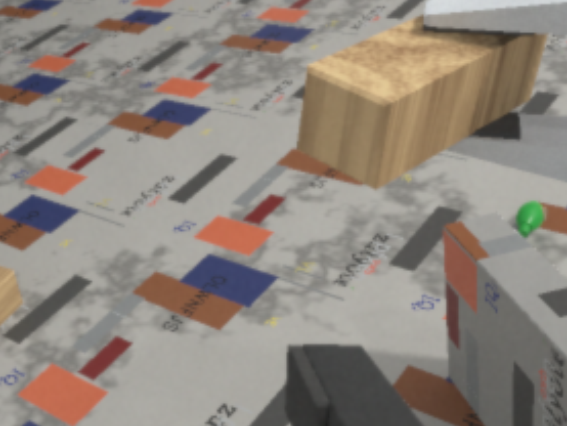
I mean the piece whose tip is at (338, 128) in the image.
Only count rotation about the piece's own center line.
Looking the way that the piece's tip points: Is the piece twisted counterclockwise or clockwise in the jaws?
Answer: Counterclockwise
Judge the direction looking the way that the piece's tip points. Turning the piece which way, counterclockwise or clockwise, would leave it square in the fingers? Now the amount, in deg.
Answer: 8° clockwise
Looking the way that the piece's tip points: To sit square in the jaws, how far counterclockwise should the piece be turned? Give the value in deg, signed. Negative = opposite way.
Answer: -8
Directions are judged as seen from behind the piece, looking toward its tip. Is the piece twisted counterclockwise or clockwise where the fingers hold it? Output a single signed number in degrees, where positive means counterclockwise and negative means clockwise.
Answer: 8
